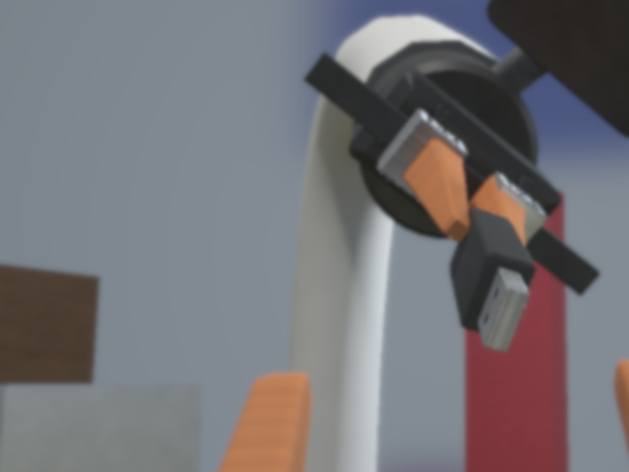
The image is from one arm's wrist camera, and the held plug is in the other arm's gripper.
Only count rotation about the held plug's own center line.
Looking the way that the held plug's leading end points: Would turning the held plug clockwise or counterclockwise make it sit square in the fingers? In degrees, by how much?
19.4 deg counterclockwise
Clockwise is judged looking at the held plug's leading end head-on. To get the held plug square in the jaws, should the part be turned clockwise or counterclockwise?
clockwise
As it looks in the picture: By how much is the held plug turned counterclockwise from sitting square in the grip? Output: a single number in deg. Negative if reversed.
19.4
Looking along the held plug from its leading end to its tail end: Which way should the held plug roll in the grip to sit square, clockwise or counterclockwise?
clockwise
